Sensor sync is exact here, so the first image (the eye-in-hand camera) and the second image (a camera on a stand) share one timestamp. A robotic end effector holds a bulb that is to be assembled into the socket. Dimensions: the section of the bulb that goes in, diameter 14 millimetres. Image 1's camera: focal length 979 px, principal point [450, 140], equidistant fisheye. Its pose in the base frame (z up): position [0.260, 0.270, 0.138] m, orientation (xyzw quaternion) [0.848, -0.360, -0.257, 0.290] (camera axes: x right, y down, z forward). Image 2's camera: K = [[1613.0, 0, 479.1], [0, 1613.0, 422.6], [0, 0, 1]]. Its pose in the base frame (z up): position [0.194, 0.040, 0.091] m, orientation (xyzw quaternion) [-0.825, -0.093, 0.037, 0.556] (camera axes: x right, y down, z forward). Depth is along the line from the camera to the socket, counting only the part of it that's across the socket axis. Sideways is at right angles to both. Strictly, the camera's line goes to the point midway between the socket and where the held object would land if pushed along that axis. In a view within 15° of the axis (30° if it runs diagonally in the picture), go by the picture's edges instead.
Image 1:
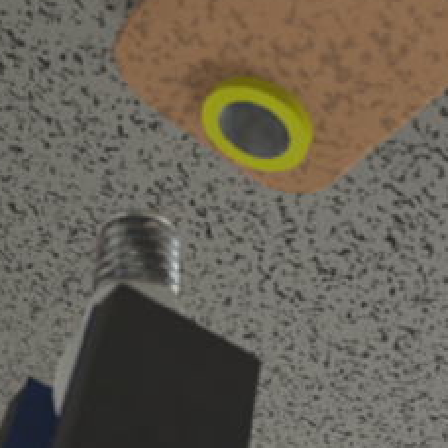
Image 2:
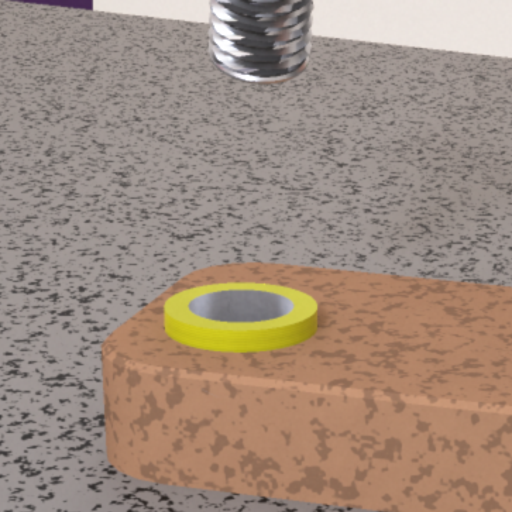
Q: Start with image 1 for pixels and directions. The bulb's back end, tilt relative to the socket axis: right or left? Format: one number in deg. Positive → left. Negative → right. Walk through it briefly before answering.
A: Leading end at [137, 233]
10 mm back along its center line: [135, 284]
If it were straight, that would be at [111, 279]
The difference has a component of 23.4 px right
At about 6.32 px/mm, that's 23.4 / 6.32 = 3.7 mm
Its back end leans asin(3.7 / 10) = 22° that way, so its leading end points left
=> -22
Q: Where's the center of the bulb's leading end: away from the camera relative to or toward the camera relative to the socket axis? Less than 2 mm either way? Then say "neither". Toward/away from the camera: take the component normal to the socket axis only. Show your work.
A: Image 1: leading end at [137, 233], socket at [253, 130]
Image 2: leading end at [259, 58], socket at [241, 305]
Let g be the gap along the axis, d the offset away from image 1's camera, and s the offset to the right in image 1
s ≈ -9.1 mm
In image 1 it looks 23.8 mm out along the axis: 0.76 g + 0.65 d + 0.02 s = 23.8
In image 2 it looks 2.9 mm across the axis (right is positive): -0.98 d - 0.18 s = 2.9
Solving: g = 32.7 mm, d = -1.3 mm
=> neither
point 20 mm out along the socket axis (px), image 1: [212, 208]
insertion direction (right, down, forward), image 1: [0.23, -0.68, 0.70]
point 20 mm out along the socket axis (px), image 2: [239, 163]
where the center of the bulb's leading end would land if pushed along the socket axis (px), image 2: [261, 286]
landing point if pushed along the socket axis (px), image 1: [213, 102]
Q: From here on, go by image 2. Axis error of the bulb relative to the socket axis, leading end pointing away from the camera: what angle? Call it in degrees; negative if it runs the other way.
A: +23
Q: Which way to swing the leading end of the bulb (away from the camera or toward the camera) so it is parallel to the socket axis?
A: toward
